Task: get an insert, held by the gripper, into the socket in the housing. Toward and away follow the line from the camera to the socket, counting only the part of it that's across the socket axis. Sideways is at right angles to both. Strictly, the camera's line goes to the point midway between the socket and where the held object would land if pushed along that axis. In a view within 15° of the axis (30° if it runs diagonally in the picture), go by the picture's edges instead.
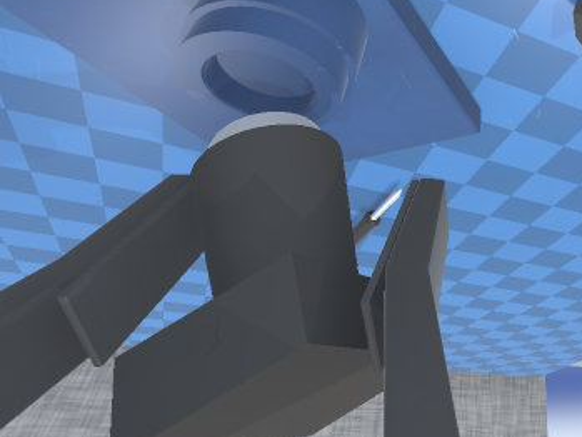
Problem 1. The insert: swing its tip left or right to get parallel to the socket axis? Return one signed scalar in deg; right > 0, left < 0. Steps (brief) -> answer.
Tip at (268, 145)
50 mm back along its center line: (298, 330)
If it were straight, that would be at (184, 356)
The difference has a component of 96.3 px right
At about 5.45 px/mm, that's 96.3 / 5.45 = 17.7 mm
Its back end leans asin(17.7 / 50) = 21° that way, so its tip points left
Answer: 21
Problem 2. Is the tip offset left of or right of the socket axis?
right
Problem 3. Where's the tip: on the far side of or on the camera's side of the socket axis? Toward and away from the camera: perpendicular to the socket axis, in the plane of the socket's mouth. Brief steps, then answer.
Tip at (268, 145), socket at (261, 87)
Gap along the axis ≈ 12.7 mm
Pushed straight in, it lands at (282, 107)
Its miss has a component of 12.3 px away from the camera
Scale that way ≈ 2.13 px/mm
Offset = 12.3 / 2.13 = 5.8 mm
Answer: far side
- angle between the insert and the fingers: 37°
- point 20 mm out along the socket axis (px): (232, 150)
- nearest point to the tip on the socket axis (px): (243, 126)
